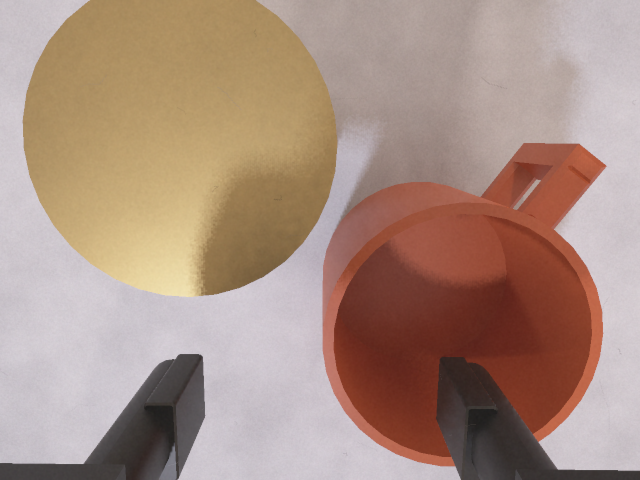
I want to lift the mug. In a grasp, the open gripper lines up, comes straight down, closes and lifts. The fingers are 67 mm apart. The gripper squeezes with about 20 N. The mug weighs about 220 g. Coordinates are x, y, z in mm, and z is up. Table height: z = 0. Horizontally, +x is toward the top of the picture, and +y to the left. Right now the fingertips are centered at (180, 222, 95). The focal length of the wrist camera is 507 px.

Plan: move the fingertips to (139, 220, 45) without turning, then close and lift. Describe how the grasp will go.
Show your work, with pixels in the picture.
Open fingertips: (243, 421) and (410, 423)
Their height above the table: 45 mm
Way in: a finger hits the mug at (431, 455).
Answer: A finger hits the mug on the way in.
